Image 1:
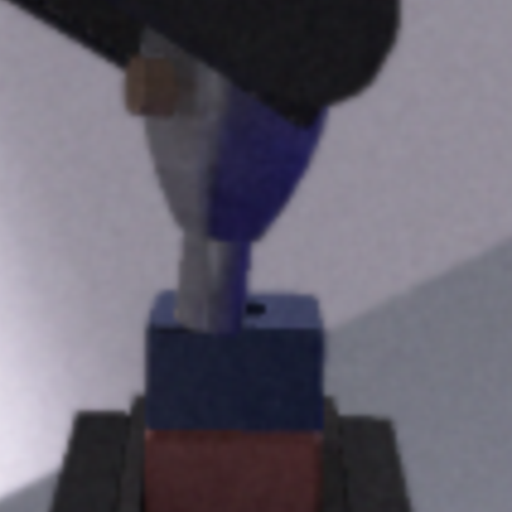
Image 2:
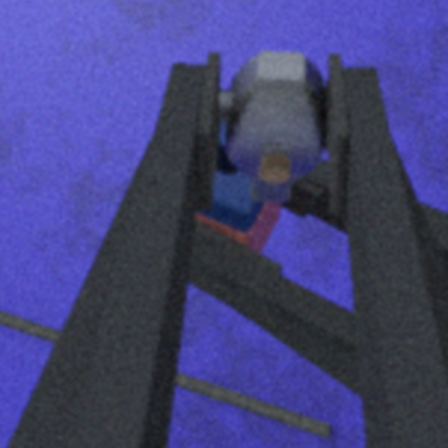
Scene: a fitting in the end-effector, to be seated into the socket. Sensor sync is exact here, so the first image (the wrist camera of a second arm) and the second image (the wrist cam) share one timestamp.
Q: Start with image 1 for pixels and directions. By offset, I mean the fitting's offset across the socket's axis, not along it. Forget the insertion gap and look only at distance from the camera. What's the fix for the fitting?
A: Move it away from the camera.

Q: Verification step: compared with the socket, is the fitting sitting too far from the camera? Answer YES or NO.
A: NO

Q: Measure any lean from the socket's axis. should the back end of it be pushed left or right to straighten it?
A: left

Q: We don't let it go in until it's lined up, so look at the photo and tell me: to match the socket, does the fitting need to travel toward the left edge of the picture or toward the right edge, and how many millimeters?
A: Toward the right edge, 1.9 mm

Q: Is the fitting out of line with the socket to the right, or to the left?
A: left
